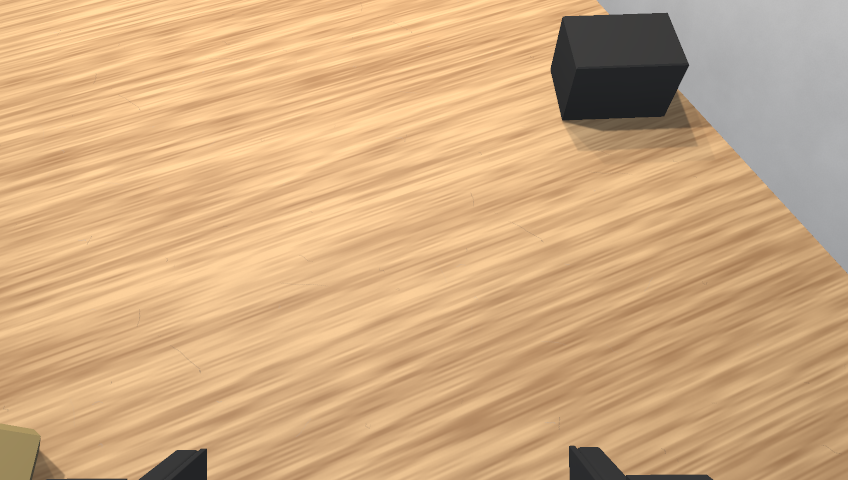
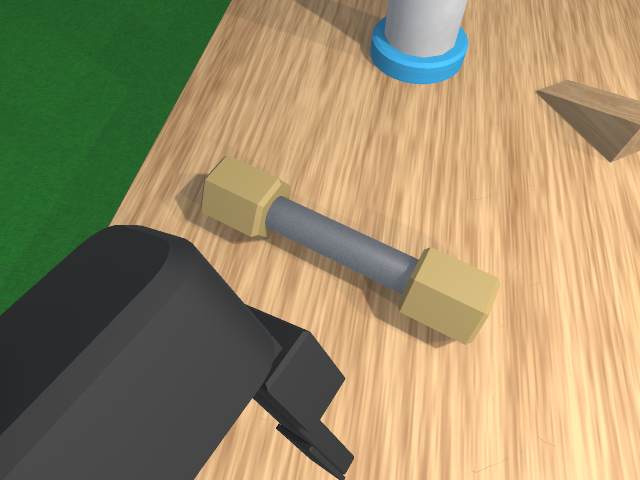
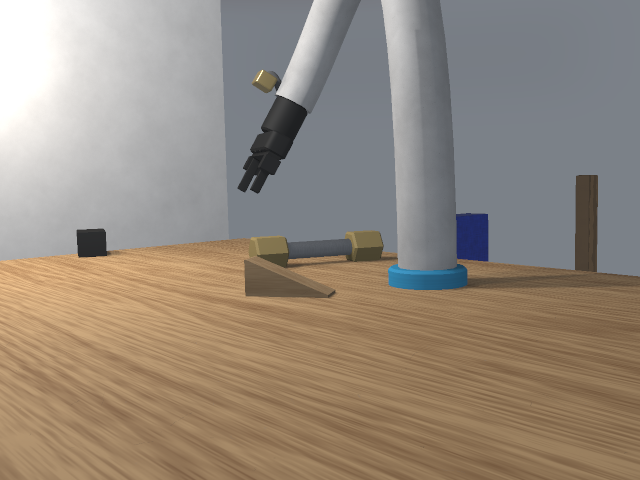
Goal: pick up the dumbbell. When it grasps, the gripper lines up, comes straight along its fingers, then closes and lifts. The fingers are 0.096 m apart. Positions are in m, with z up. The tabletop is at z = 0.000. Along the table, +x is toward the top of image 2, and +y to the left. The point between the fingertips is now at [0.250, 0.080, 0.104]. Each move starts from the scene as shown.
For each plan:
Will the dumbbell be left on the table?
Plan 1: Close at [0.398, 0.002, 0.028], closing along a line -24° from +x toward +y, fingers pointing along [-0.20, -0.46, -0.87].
Yes.
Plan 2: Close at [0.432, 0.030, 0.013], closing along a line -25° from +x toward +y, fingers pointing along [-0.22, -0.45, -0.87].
No.
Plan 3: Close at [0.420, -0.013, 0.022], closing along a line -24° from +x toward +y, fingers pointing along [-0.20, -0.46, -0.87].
Yes.
